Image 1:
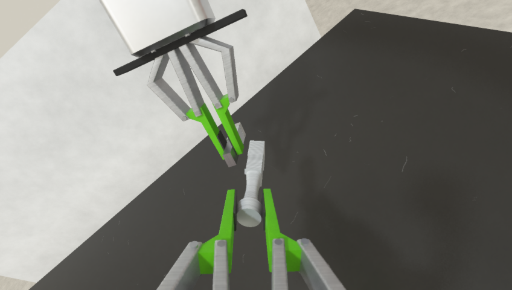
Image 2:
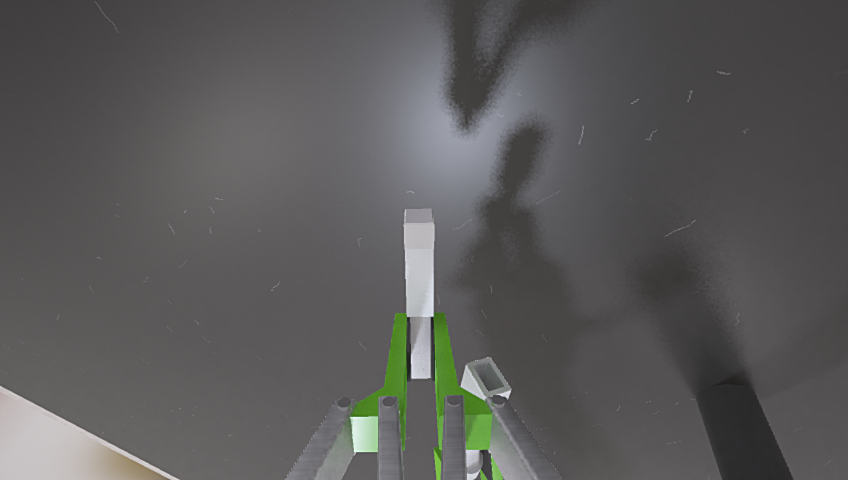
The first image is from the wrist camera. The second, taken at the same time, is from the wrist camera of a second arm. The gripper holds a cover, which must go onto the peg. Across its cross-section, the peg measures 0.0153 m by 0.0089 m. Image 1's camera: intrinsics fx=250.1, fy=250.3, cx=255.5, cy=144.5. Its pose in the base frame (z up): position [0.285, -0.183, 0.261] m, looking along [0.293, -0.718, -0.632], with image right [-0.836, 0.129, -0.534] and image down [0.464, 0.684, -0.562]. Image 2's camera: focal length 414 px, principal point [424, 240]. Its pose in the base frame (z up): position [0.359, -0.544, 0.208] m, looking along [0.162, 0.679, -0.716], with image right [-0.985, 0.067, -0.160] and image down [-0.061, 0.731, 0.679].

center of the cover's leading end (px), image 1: [257, 148]
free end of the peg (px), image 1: [229, 160]
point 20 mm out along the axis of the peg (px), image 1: [226, 170]
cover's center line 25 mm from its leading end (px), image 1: [255, 166]
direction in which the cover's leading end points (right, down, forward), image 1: [0.09, -0.63, 0.77]
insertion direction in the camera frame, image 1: [0.06, -0.45, 0.89]
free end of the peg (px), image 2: [420, 367]
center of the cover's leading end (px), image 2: [488, 376]
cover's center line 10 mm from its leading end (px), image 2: [484, 388]
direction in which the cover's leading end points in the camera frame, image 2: [0.10, -0.82, -0.56]
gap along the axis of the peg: 3 mm
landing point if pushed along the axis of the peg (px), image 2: [488, 370]
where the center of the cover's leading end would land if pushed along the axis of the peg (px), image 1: [257, 147]
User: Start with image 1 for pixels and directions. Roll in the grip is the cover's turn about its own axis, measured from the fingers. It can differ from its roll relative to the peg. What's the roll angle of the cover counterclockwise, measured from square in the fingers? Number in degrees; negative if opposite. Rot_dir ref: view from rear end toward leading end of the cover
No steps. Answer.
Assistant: 2
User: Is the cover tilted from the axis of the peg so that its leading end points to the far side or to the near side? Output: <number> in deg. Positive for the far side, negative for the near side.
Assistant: -13
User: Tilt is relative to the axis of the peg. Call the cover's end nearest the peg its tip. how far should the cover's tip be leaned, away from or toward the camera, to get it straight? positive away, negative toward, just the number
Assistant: +13°
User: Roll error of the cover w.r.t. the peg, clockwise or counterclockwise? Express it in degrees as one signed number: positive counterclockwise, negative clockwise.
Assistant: -22
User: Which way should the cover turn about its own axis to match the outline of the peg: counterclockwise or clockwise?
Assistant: counterclockwise
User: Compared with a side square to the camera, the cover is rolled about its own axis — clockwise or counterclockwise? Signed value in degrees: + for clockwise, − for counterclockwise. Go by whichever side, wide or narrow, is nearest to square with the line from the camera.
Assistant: -6
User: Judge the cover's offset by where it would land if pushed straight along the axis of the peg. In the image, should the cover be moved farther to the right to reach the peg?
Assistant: No
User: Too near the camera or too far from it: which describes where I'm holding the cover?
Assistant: Too near the camera.
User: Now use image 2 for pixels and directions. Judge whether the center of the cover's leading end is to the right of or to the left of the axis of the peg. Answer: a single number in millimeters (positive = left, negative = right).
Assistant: -33
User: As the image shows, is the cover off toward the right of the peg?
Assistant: Yes
